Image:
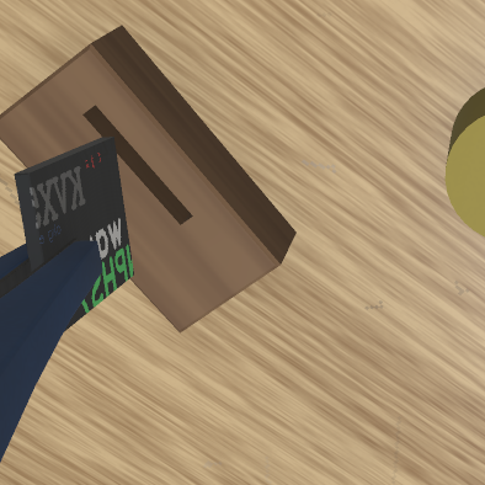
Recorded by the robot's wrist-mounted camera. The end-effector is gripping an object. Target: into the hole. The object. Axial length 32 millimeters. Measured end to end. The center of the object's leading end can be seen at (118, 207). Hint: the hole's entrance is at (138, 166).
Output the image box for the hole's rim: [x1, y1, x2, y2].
[82, 104, 193, 225]

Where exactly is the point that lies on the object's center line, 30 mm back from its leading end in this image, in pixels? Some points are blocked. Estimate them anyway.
(41, 254)

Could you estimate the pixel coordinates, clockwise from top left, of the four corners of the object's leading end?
(102, 137), (114, 136), (134, 274), (122, 275)

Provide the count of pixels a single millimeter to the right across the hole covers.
5.7

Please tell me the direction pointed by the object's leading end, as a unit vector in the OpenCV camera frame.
[0.01, -0.27, 0.96]

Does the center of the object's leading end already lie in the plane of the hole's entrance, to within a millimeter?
No

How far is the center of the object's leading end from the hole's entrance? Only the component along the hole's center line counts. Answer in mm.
8.1 mm

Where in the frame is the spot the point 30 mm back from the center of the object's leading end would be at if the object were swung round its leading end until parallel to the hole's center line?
(47, 282)

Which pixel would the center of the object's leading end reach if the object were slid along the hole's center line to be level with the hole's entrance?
(134, 190)

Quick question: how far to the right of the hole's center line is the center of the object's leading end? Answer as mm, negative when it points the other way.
-1.5

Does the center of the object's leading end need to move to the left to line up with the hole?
No

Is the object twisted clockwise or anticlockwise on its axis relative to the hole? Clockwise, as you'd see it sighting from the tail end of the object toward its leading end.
Clockwise

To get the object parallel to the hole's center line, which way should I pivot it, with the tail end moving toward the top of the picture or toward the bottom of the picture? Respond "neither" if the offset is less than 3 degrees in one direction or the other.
Down

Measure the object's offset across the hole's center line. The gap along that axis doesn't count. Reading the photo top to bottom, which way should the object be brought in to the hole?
Toward the top
